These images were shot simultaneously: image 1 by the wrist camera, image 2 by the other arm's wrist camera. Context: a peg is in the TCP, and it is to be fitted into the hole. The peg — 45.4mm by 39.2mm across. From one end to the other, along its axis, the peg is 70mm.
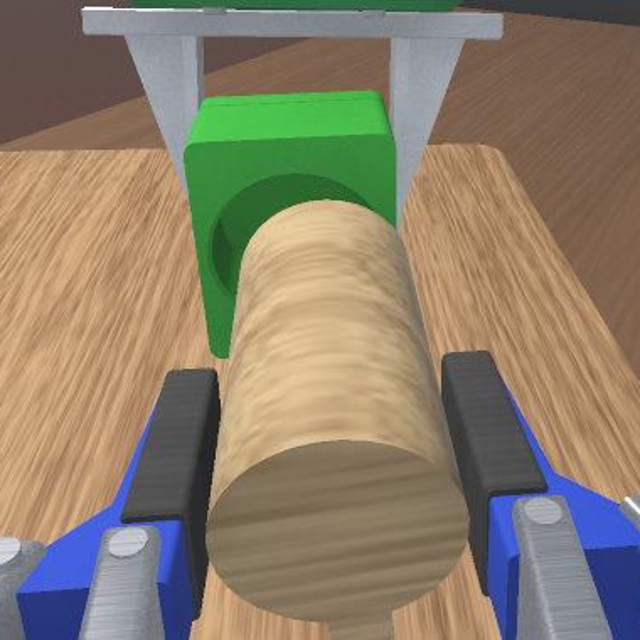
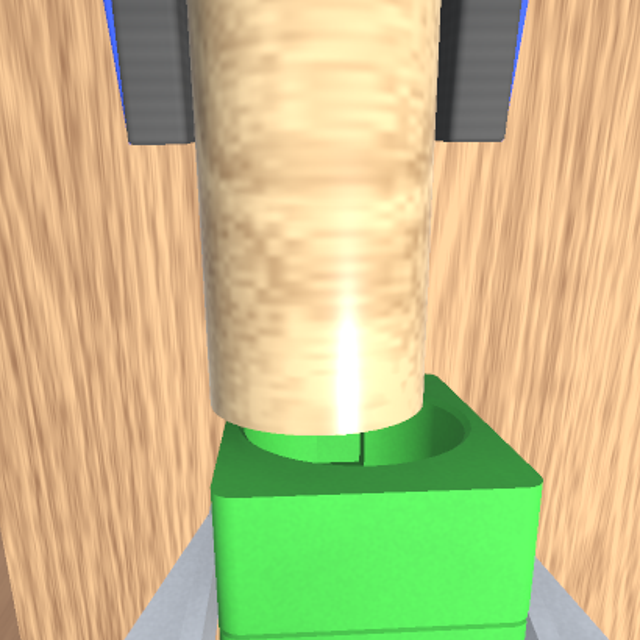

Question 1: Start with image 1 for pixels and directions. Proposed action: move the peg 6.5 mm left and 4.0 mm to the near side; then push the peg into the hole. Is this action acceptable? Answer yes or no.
No. Twist the peg 7° clockwise, as seen from its tail end. Then make that move, and slide it straight in.
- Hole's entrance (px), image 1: (297, 254)
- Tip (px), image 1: (325, 274)
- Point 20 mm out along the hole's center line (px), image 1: (297, 305)
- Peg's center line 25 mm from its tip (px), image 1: (329, 343)
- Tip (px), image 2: (316, 397)
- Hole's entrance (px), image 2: (352, 418)
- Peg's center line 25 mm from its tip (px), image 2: (315, 261)
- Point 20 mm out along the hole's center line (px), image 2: (353, 308)
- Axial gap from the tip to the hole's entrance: 2.8 mm
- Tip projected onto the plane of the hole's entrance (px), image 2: (316, 411)
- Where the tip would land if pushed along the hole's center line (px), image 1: (325, 267)
